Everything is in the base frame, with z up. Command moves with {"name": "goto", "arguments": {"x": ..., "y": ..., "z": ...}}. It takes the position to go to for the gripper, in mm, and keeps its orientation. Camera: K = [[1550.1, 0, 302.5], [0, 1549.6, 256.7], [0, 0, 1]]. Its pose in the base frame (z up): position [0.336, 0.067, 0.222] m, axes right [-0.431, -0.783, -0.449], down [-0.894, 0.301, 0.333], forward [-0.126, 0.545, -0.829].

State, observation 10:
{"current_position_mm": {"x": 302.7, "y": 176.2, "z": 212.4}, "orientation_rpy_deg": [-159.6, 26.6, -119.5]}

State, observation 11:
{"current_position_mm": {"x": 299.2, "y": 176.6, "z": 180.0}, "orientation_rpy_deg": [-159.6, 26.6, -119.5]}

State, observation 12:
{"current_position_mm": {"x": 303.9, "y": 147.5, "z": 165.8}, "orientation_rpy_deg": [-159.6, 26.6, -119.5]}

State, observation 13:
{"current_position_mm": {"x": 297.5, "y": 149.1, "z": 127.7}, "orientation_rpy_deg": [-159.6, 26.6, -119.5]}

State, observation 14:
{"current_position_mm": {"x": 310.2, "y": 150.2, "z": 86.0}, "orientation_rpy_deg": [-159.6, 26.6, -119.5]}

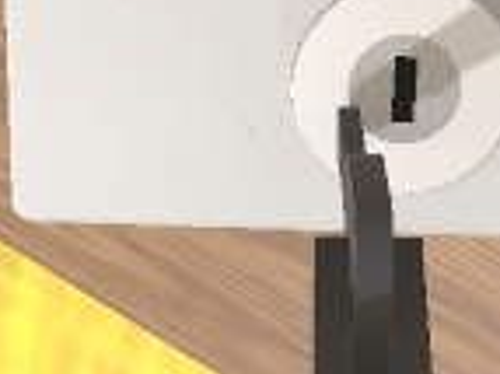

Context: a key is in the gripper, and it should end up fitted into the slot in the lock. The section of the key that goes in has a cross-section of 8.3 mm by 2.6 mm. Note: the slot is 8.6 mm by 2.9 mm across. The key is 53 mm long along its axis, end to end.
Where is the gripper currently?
{"x": 310.2, "y": 150.2, "z": 86.0}
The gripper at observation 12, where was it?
{"x": 303.9, "y": 147.5, "z": 165.8}
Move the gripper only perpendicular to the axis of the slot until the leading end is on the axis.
{"name": "goto", "arguments": {"x": 311.5, "y": 142.2, "z": 82.8}}
